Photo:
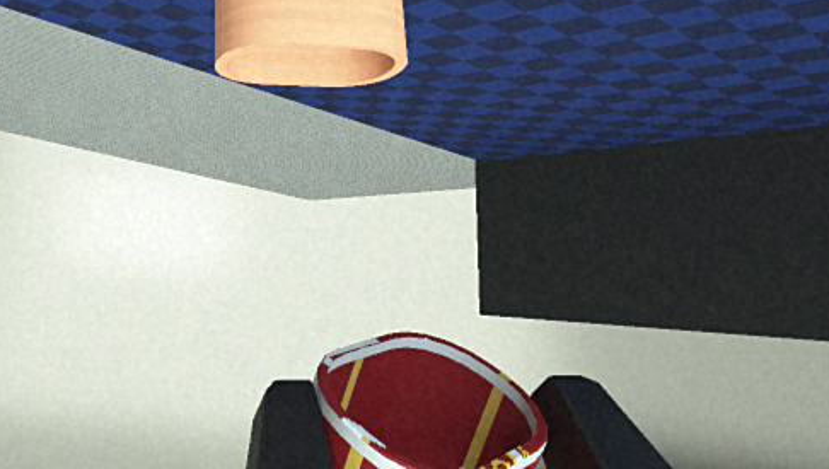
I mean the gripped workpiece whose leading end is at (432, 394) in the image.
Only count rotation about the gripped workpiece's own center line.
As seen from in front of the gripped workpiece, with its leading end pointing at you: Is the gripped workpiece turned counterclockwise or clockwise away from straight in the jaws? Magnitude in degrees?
29° counterclockwise
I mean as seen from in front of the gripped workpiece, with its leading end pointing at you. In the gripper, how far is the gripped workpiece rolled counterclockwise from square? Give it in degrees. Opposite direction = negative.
+29
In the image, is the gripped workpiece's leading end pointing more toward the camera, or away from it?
toward
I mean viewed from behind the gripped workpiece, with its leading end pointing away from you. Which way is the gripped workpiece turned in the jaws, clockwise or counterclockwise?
clockwise
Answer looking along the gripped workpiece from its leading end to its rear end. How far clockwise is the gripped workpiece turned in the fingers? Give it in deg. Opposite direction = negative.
-29
